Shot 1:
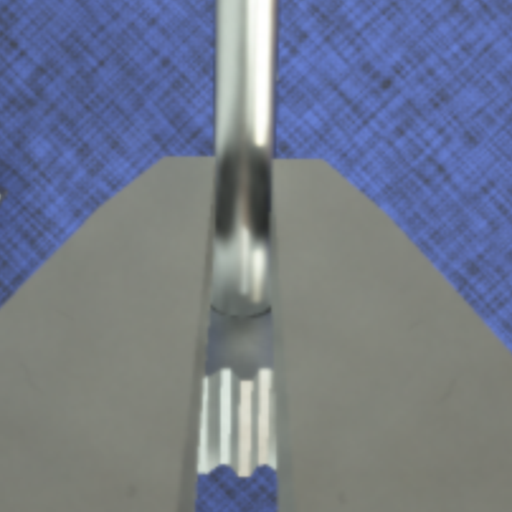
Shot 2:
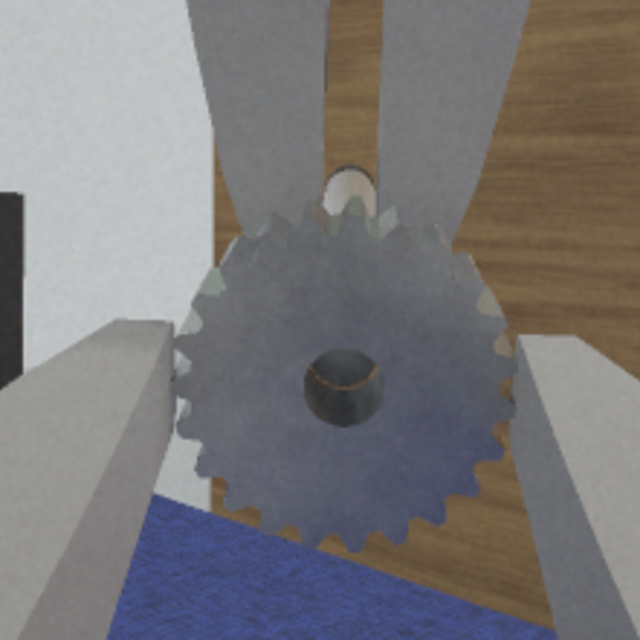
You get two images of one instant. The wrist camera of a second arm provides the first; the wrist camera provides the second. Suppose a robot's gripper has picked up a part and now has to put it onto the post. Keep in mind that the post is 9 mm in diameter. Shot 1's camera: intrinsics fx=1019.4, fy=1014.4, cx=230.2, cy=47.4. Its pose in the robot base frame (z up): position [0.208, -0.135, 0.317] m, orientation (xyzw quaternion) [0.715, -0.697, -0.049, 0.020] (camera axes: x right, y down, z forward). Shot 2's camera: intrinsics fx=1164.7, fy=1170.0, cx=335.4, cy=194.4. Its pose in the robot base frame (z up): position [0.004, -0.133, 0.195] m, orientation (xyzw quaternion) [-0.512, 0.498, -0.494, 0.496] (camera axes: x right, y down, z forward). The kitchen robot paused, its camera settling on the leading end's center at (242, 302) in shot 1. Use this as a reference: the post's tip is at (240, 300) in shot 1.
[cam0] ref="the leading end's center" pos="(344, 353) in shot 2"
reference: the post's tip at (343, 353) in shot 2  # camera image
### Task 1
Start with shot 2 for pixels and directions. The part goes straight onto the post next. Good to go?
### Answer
Yes. It's lined up and straight, so push it straight on.
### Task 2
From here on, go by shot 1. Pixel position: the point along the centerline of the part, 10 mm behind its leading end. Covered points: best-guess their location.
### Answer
(240, 363)
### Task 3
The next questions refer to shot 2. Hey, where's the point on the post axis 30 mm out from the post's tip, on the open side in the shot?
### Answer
(340, 435)
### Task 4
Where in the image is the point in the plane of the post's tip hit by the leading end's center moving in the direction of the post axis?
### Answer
(344, 352)
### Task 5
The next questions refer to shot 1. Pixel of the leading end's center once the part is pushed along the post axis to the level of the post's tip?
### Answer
(242, 301)
